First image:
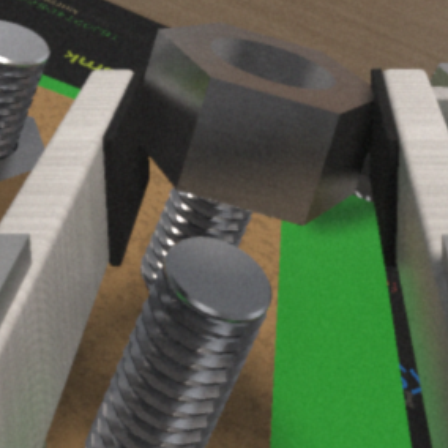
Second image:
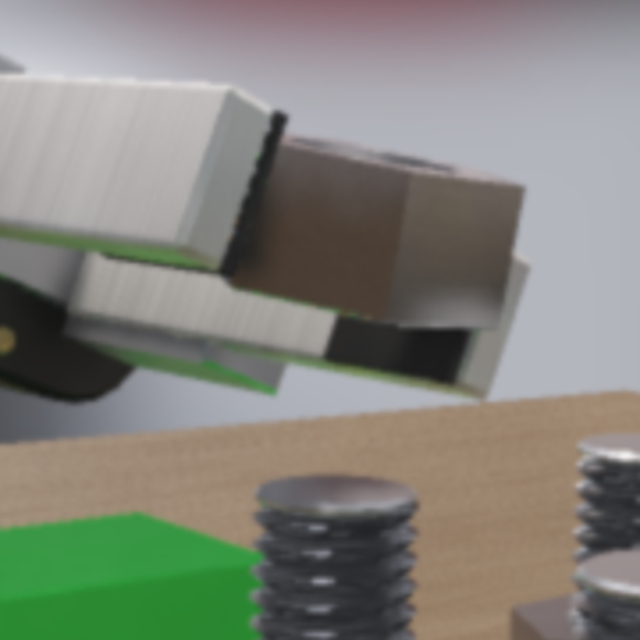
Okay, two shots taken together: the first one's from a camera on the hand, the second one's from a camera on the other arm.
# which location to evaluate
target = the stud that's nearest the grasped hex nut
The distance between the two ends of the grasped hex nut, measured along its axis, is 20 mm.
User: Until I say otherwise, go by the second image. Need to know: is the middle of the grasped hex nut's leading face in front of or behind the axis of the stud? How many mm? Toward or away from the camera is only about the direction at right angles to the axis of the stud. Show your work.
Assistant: The second image: bottom at (350, 297), stud at (336, 489)
The first image: bottom at (241, 163), stud at (220, 273)
Let g be the gap along the axis, d the offset away from the second image's camera, and s the offset to the right in the second image
s ≈ 1.4 mm
In the second image it looks 27.4 mm out along the axis: 0.98 g + 0.19 d = 27.4
In the first image it looks 18.9 mm out along the axis: 0.82 g - 0.49 d + 0.3 s = 18.9
Solving: g = 26.6 mm, d = 6.9 mm
So: behind, 6.9 mm

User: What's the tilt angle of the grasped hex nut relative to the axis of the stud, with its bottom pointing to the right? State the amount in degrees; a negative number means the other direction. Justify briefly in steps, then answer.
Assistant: Bottom at (350, 297)
20 mm back along its center line: (374, 157)
If it were straight, that would be at (353, 155)
The difference has a component of 21.4 px to the right
At about 7.13 px/mm, that's 21.4 / 7.13 = 3.0 mm
Its top leans asin(3.0 / 20) = 9° that way, so its bottom points to the left
So: -9

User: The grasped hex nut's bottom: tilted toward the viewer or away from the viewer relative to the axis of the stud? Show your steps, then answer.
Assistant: If it were straight, the grasped hex nut would be seen about 85° from end-on
It's seen about 83° from end-on
Its top leans 85 - 83 = 2° toward the viewer, so its bottom points away from the viewer
So: away
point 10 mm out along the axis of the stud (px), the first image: (238, 232)
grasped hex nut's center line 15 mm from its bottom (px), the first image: (264, 89)
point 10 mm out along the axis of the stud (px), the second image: (338, 419)
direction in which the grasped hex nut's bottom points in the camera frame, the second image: [-0.19, 0.96, 0.19]
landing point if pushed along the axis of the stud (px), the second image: (346, 480)
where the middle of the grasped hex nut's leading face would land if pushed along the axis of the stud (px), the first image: (191, 277)

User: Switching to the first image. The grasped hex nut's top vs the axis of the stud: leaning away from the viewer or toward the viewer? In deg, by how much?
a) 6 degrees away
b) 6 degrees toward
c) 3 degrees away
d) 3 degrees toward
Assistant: a

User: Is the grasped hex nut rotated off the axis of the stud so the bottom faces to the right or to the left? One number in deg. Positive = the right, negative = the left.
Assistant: 6

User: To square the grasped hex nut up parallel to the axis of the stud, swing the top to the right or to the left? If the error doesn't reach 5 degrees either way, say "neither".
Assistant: right
